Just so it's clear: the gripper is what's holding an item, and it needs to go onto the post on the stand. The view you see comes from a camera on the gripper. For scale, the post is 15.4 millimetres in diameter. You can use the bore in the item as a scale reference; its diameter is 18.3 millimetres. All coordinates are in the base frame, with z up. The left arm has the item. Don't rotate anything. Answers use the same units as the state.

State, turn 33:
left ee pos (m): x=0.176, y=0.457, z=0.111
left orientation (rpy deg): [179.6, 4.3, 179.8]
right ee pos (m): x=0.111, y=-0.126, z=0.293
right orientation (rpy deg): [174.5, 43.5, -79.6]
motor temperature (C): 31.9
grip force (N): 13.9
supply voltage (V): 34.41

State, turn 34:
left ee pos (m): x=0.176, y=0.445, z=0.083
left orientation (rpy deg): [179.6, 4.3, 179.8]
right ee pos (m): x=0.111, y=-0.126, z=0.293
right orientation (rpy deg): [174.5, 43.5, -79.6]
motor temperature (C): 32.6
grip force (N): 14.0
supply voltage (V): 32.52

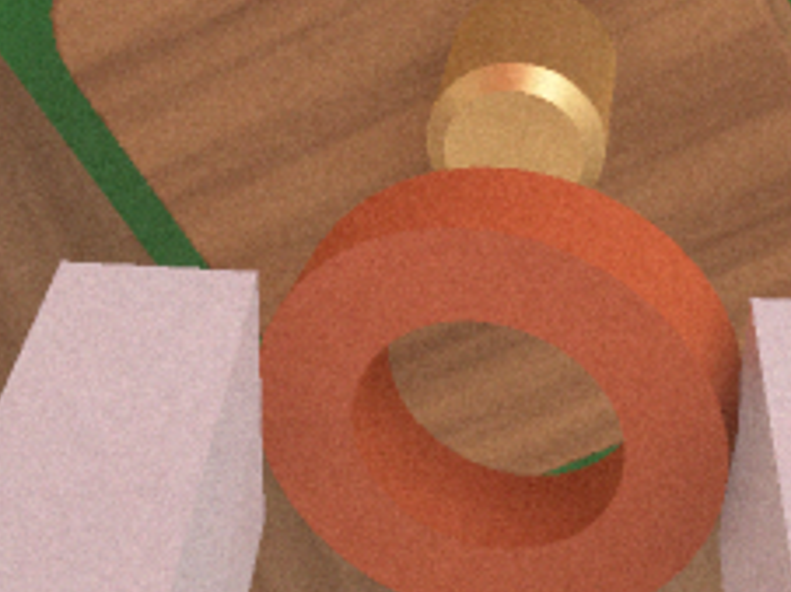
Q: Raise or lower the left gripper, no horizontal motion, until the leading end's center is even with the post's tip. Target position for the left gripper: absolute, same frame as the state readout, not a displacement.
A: x=0.176, y=0.445, z=0.049

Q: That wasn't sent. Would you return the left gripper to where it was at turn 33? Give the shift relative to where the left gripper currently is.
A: x=0.000, y=0.012, z=0.028
